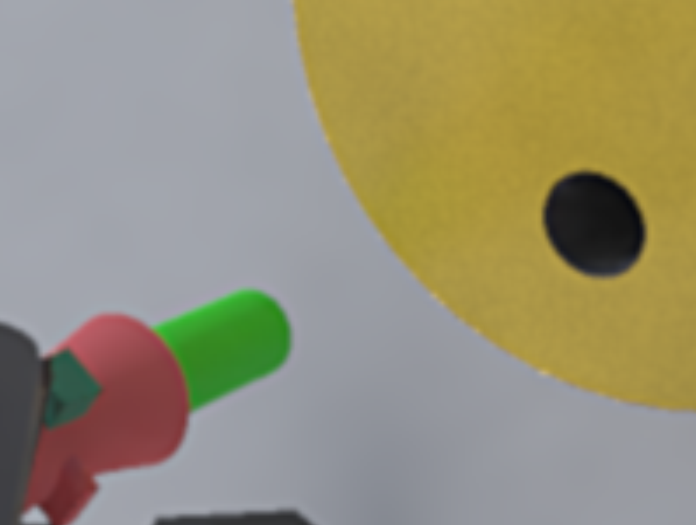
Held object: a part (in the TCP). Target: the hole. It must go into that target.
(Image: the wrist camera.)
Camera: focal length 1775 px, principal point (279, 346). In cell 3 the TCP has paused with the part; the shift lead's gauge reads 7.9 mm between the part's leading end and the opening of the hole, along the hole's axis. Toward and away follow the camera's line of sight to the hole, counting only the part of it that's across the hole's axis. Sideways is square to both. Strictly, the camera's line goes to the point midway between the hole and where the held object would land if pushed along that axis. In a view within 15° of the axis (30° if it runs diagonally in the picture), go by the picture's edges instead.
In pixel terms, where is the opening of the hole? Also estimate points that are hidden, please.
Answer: (593, 225)
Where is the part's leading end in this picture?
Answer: (257, 330)
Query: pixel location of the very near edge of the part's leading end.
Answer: (284, 311)
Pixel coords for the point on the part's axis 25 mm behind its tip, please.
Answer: (83, 410)
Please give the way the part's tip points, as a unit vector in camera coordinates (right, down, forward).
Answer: [0.58, -0.28, 0.76]
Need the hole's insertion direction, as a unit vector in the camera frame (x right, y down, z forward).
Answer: [0.58, -0.39, 0.72]
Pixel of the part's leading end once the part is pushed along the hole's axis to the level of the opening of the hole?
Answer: (304, 300)
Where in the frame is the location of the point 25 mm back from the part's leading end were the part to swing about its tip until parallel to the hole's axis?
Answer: (85, 442)
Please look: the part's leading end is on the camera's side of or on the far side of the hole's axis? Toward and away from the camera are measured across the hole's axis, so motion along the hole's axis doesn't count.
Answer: far side
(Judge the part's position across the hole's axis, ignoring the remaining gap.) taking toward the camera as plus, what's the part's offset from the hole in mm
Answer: -32.8 mm
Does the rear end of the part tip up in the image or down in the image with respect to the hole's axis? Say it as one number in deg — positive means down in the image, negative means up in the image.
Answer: -5.3
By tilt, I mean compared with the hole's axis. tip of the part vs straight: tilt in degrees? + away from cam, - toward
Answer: +4.6°
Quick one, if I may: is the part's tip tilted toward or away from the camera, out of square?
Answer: Away
